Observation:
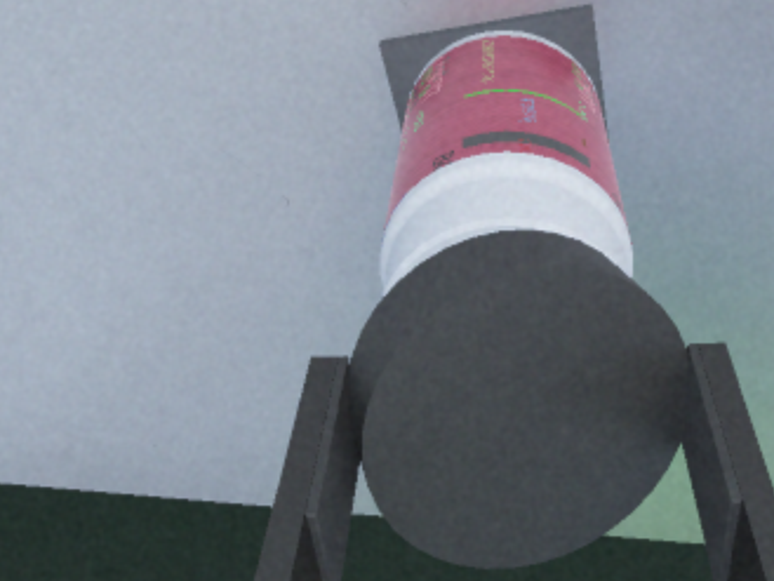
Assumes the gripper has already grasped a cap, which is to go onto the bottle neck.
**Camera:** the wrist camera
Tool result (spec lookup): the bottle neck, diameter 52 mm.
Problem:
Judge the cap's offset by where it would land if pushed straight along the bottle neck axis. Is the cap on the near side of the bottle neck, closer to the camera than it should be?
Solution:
Yes
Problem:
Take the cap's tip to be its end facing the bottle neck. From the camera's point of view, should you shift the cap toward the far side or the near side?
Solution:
The far side
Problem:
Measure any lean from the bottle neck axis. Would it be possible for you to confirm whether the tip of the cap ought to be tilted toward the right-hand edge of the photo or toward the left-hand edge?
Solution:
It ought to be tilted toward the right-hand edge.
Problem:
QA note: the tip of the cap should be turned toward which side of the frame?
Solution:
Right
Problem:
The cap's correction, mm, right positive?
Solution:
1 mm
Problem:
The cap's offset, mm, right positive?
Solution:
-1 mm
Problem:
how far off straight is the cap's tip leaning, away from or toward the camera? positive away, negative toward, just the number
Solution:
+11°
